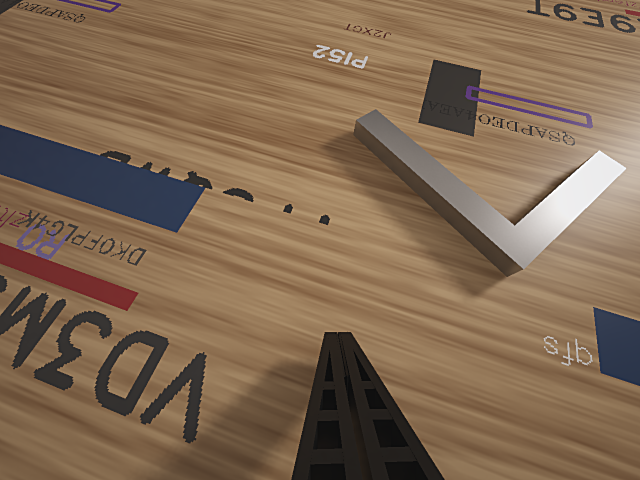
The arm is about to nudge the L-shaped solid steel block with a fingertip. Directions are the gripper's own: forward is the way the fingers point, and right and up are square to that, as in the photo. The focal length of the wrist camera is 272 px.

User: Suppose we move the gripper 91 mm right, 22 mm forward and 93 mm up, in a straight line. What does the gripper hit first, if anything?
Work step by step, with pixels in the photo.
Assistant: Path of the gripper's tip: [337, 346] to [573, 90]
Height above the table: 5 mm to 45 mm
Nothing is in the way.
Answer: Nothing

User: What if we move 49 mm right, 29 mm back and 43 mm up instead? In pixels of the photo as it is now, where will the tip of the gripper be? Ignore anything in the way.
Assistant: [561, 251]
